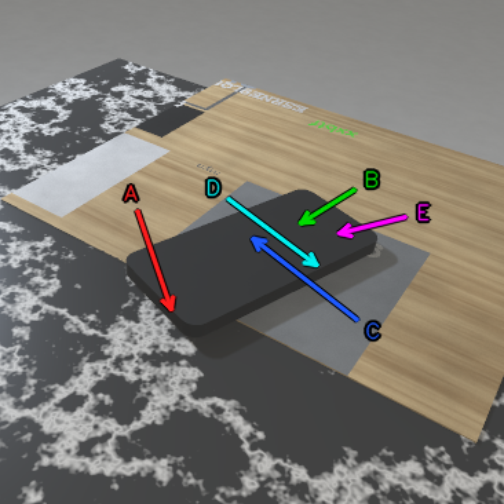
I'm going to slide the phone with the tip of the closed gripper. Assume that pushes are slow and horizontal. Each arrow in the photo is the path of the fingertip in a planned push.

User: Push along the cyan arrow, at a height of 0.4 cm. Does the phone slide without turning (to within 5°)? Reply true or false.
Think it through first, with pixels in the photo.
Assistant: The push goes from (228, 199) to (316, 265).
In the photo, it goes mostly right.
The center of mass is at (256, 252).
The push's line passes above the center of mass.
Pushing right, above the center of mass, turns it clockwise.
Answer: false
